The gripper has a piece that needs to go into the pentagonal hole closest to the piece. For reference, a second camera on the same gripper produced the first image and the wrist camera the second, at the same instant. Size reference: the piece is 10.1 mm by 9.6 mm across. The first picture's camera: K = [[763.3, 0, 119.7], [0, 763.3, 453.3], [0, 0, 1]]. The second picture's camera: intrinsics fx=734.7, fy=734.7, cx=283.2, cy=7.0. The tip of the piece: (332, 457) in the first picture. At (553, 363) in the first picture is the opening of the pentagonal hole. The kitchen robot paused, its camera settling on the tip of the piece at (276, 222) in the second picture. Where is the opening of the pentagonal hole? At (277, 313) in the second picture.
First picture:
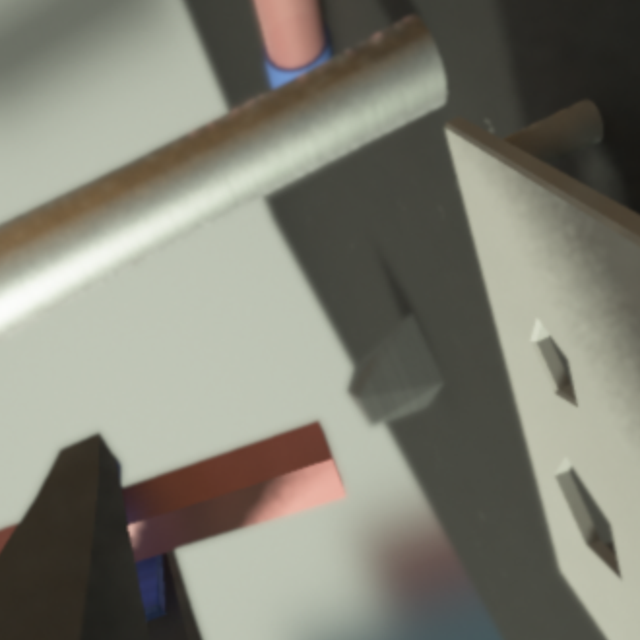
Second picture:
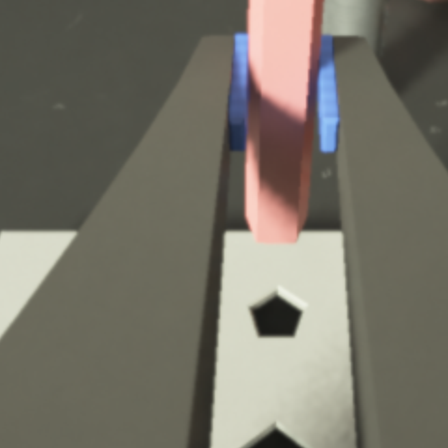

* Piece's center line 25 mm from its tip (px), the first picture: (150, 516)
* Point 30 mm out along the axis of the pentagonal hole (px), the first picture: (309, 460)
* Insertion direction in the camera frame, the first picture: [0.89, -0.38, -0.26]
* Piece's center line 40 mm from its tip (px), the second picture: (286, 15)
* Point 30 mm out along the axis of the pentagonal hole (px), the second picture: (276, 205)
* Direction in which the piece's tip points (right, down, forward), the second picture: [-0.04, 0.85, 0.53]
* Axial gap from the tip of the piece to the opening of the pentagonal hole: 27.2 mm
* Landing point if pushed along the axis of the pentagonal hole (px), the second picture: (277, 318)
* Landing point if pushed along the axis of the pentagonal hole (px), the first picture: (557, 368)
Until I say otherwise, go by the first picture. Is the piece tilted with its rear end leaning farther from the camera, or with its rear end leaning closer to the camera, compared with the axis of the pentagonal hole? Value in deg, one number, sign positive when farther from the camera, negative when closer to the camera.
1
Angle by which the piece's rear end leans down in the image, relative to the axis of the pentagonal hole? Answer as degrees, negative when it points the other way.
-4
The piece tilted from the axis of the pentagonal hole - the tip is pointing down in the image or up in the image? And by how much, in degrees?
Down, 4 degrees
